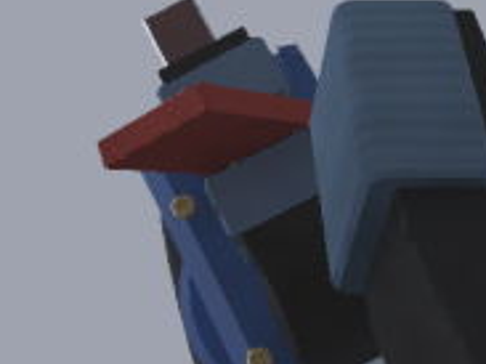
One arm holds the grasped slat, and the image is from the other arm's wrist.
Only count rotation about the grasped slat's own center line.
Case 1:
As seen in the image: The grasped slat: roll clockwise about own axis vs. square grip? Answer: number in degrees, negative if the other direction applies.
10
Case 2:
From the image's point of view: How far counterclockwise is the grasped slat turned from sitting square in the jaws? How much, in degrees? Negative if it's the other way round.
-10
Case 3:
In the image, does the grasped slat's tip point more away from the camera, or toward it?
toward
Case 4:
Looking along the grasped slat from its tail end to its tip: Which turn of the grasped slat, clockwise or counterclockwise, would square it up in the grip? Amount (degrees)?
clockwise, 10°
